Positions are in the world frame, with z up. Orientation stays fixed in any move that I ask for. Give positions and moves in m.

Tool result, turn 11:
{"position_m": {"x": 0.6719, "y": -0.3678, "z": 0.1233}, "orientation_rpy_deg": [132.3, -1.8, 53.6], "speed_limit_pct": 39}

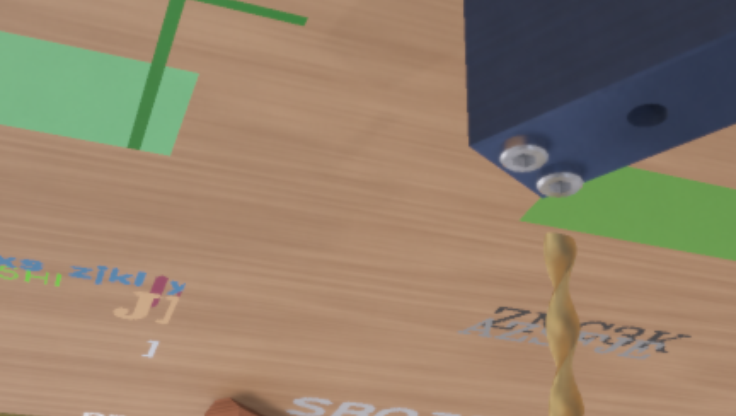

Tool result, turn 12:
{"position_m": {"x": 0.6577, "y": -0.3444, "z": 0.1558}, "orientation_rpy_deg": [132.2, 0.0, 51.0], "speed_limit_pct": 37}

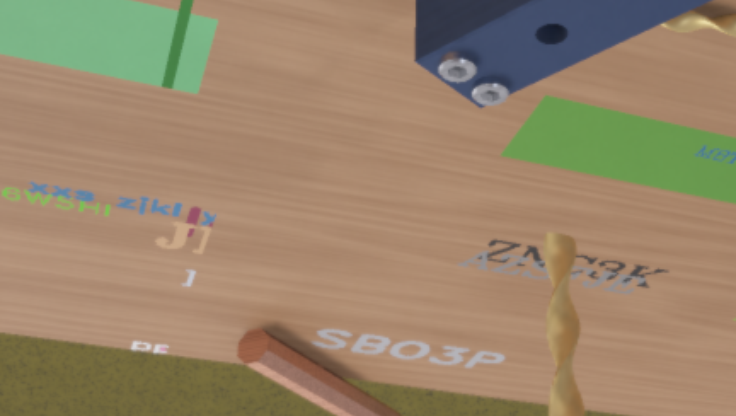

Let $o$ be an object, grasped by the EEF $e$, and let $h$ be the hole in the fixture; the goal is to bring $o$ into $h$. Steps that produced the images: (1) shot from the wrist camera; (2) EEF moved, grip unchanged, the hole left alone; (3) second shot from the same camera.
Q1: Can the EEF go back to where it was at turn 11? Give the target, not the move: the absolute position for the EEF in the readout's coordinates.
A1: {"x": 0.6719, "y": -0.3678, "z": 0.1233}
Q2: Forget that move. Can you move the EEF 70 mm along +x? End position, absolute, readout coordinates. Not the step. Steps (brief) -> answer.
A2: Now at {"x": 0.6577, "y": -0.3444, "z": 0.1558}
Move by {"x": 0.0700, "y": 0.0000, "z": 0.0000}
x: 0.6577 + 0.0700 = 0.7277
y: -0.3444 + 0.0000 = -0.3444
z: 0.1558 + 0.0000 = 0.1558
Answer: {"x": 0.7277, "y": -0.3444, "z": 0.1558}
